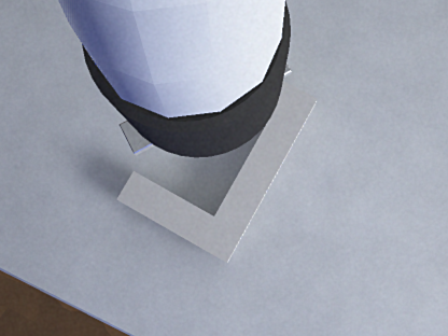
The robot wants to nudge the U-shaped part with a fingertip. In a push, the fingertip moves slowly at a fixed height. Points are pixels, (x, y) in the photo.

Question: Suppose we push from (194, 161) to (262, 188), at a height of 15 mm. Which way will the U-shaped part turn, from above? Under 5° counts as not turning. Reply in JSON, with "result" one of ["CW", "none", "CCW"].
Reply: {"result": "CCW"}

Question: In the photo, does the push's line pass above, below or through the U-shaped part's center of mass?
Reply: Below it

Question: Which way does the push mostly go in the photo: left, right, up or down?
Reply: right
